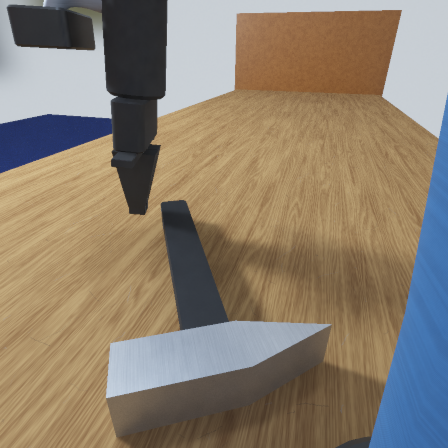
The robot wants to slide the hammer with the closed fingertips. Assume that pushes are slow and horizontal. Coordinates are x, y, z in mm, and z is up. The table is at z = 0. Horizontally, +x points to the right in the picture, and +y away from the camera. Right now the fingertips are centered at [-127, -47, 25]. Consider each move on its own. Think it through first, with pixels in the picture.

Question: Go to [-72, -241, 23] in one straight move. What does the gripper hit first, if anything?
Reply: Path of the gripper's tip: [138, 210] to [160, 412]
Height above the table: 25 mm to 23 mm
After 154 mm, a finger hits the hammer at [163, 334].
Answer: The hammer

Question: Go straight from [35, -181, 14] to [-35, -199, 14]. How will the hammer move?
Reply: Center of mass: [204, 352]
Path: [354, 325] to [241, 347]
Looking along the push, its line passes 1 mm left of the center of mass.
The fingertip meets that side 74° from head-on, so it slides along it, and the force ends up left of the center of mass.
That turns it clockwise.
Answer: It slides, and turns clockwise by about 15° (seen from above).
